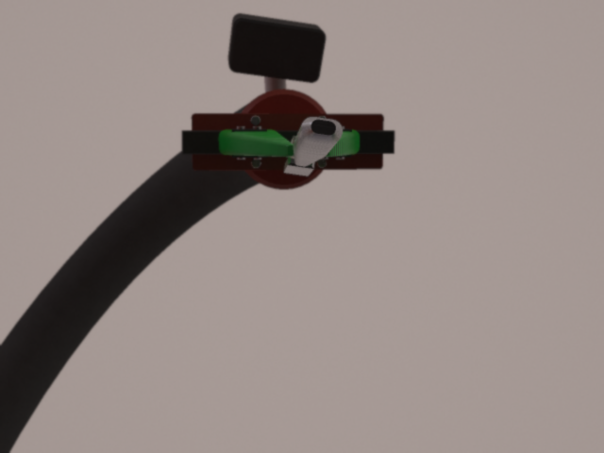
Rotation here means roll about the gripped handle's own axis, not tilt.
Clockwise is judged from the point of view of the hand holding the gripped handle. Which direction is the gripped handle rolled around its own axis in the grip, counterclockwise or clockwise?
counterclockwise
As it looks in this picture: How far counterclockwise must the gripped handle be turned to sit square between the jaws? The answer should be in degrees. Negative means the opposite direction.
8.4
